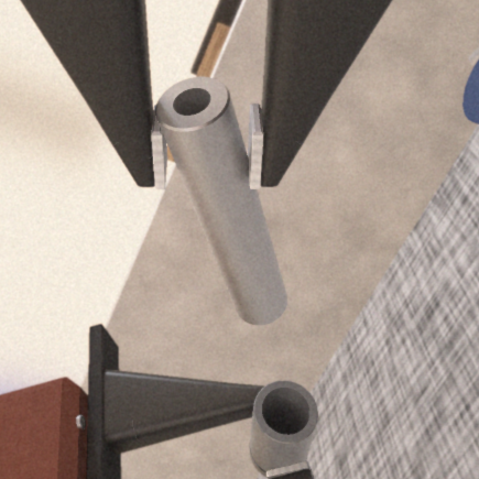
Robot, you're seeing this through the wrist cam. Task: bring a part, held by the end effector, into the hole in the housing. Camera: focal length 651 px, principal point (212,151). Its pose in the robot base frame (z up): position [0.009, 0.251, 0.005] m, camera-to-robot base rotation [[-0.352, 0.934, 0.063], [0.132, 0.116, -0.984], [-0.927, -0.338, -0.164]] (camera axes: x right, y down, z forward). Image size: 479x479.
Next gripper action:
Swing the part's tail end 12 deg to the right and 5 deg away from the viewer, pivoting on its tip. Shift the part 11.2 mm to the right and 2.8 mm toward the viewer. Then slide it straight in.
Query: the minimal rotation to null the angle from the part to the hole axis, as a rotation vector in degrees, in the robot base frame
[-7, -11, 4]
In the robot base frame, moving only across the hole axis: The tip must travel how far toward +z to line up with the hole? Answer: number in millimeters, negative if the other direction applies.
-10.3
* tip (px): (260,300)
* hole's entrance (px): (285,410)
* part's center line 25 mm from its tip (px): (242,247)
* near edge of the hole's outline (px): (282,434)
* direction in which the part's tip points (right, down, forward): [0.22, 0.66, 0.72]
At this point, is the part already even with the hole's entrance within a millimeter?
no
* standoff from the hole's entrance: 54.6 mm
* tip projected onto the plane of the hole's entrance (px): (251,394)
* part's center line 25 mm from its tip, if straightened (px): (266,241)
